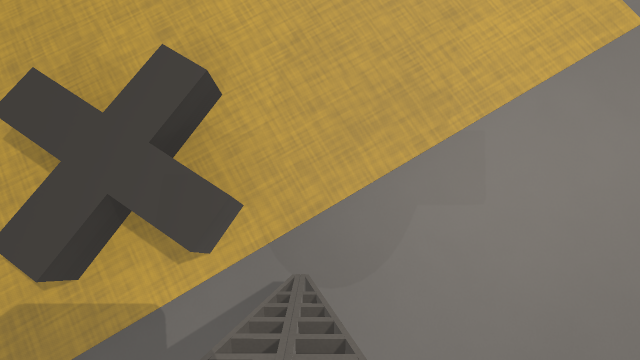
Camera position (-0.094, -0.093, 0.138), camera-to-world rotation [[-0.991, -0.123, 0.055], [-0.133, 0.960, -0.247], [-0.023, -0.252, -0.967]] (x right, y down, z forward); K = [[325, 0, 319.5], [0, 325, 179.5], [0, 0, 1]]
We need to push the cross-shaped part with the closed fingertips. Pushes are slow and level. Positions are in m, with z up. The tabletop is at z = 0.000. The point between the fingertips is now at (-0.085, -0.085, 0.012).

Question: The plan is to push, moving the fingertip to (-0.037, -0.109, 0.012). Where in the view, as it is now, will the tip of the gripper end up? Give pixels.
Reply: (190, 203)

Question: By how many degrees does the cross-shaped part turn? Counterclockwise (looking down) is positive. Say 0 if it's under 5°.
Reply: 0
